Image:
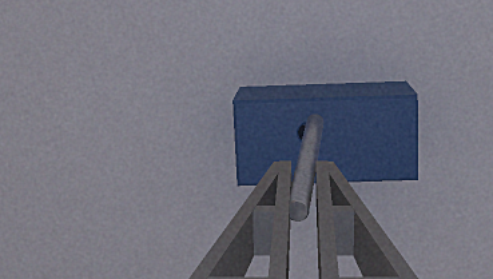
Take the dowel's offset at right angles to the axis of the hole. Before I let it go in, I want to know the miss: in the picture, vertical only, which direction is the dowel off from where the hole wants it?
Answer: Up
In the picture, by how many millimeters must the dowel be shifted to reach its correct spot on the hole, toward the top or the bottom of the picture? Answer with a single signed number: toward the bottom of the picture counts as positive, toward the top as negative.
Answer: +3 mm
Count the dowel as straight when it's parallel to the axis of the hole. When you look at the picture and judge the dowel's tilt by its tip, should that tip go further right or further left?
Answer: The tip should go further left.
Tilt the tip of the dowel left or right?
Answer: Left
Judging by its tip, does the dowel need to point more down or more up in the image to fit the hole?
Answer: down
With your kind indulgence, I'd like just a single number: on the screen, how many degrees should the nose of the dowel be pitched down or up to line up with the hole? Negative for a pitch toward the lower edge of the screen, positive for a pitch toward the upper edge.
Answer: -5°
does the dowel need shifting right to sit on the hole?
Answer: no
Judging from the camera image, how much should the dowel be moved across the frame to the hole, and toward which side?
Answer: 2 mm toward the left
